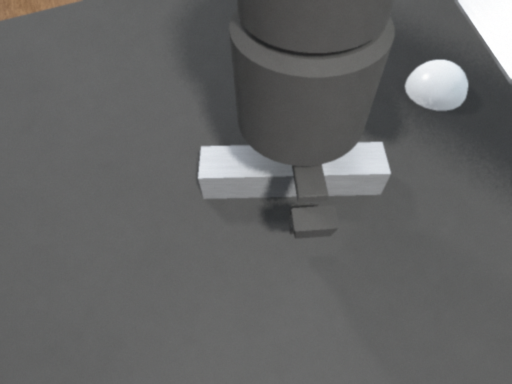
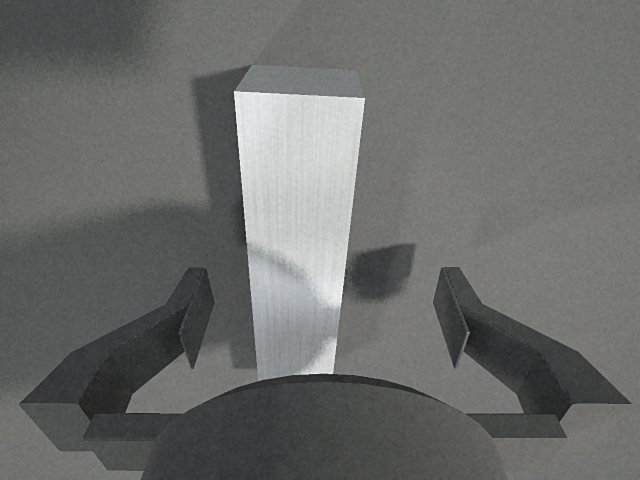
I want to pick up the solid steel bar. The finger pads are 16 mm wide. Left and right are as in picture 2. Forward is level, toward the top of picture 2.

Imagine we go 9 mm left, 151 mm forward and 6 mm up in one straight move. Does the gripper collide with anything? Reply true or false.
false
